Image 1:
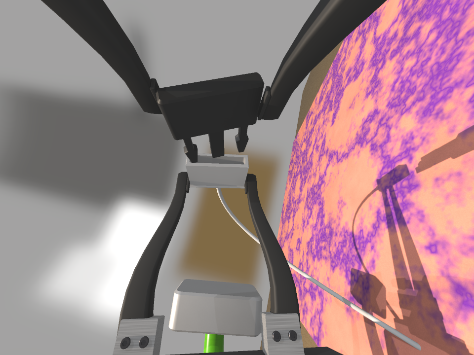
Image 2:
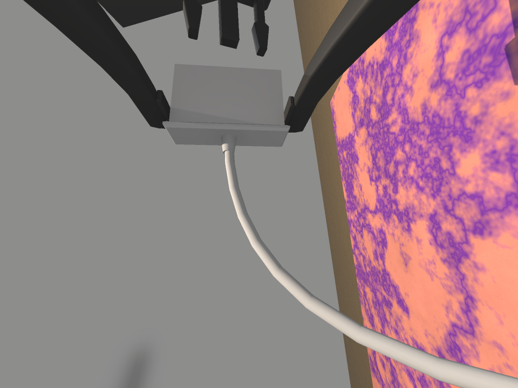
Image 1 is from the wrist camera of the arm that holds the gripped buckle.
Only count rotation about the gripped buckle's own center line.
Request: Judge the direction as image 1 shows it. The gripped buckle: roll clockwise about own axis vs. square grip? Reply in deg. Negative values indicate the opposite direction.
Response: -15
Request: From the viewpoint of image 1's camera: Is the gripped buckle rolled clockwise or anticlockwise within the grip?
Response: anticlockwise
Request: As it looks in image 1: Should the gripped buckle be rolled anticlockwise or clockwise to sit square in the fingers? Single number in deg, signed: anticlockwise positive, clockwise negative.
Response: -15
